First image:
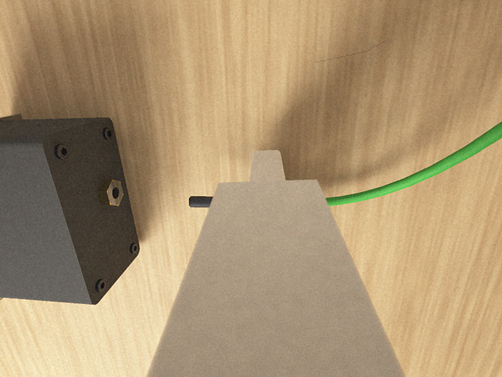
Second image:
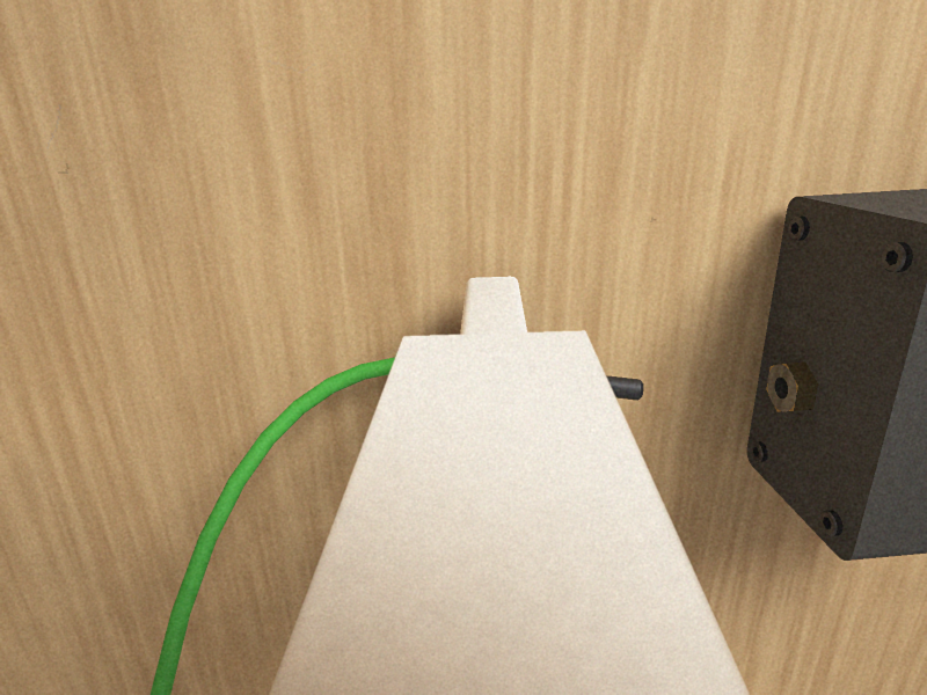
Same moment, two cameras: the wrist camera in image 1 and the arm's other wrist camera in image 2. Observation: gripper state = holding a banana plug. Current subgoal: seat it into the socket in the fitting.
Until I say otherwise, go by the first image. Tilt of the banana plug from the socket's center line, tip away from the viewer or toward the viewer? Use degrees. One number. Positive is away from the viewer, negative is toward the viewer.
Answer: -14
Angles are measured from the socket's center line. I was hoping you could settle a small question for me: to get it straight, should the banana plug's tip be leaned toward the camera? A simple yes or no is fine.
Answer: No
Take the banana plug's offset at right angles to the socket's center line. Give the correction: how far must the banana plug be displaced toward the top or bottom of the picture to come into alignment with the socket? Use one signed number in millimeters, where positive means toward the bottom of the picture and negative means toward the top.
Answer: -2.6 mm
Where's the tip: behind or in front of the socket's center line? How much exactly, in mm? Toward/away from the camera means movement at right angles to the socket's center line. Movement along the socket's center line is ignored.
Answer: 0.0 mm
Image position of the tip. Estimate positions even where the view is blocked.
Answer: (189, 201)
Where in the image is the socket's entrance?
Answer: (115, 192)
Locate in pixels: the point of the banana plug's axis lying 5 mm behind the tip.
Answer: (203, 201)
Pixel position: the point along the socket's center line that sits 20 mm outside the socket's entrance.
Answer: (167, 193)
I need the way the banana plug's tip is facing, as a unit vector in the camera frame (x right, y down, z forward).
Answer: [-1.00, -0.02, -0.10]
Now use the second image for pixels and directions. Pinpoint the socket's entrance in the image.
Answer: (781, 387)
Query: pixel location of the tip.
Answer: (642, 390)
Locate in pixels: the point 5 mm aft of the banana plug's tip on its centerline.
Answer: (614, 387)
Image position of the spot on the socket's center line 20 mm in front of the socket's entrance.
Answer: (680, 395)
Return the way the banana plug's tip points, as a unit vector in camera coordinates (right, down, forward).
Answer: [0.99, 0.11, -0.13]
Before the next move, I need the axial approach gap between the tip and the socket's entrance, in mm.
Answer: 28.0
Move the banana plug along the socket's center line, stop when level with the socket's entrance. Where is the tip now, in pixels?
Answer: (787, 379)
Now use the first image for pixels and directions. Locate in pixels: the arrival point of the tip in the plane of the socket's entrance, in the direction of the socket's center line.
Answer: (115, 200)
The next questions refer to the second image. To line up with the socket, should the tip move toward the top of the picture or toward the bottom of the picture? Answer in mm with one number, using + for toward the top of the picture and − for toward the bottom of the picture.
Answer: -1.6
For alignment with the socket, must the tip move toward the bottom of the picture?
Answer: Yes
